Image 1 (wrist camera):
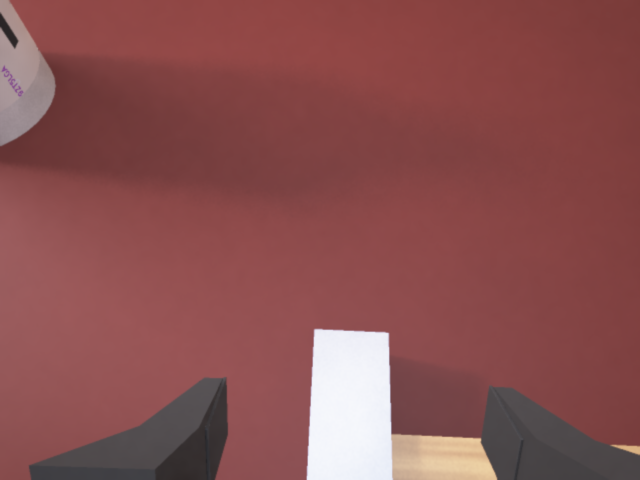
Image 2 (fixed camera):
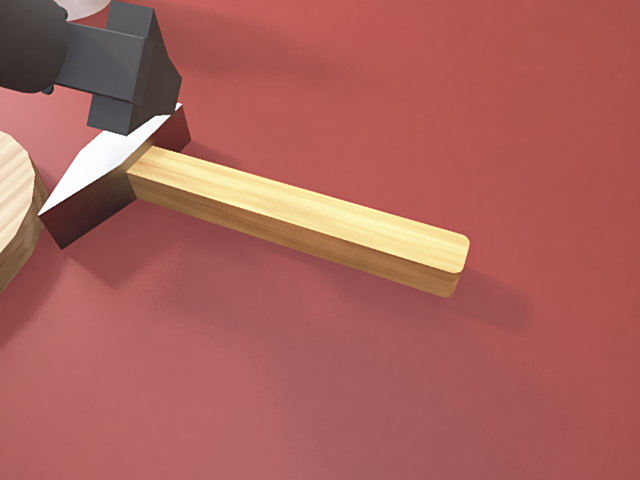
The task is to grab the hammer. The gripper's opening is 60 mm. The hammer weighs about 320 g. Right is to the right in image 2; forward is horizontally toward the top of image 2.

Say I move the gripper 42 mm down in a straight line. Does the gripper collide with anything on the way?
Yes.
